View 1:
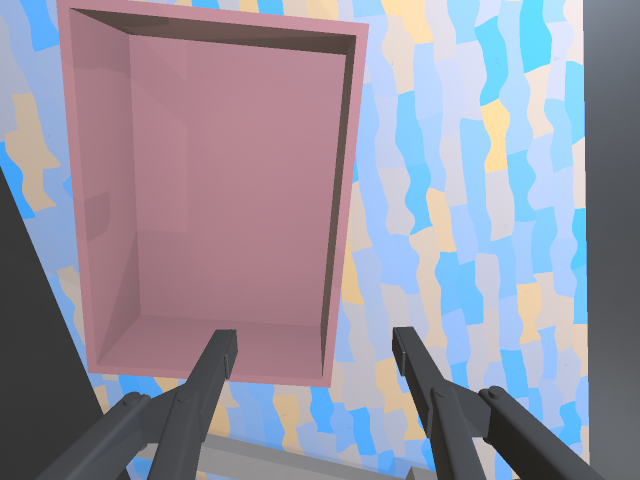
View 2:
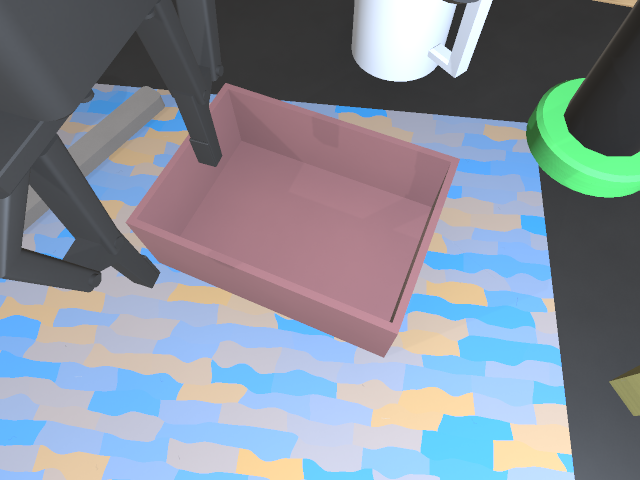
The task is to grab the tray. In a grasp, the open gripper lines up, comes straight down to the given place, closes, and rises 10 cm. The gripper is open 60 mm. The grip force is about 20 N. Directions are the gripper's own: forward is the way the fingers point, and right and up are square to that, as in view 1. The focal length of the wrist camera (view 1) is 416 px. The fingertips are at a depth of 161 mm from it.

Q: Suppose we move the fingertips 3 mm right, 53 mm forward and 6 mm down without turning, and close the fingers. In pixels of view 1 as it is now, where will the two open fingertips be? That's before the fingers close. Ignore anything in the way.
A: (262, 296) and (379, 295)

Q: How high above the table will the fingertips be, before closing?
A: 14 mm

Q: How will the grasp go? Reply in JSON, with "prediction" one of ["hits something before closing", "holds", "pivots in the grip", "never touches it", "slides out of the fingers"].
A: {"prediction": "holds"}

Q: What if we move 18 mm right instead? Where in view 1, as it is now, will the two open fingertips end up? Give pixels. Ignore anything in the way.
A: (283, 339) and (437, 337)

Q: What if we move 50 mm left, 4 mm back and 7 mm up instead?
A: (99, 331) and (261, 328)
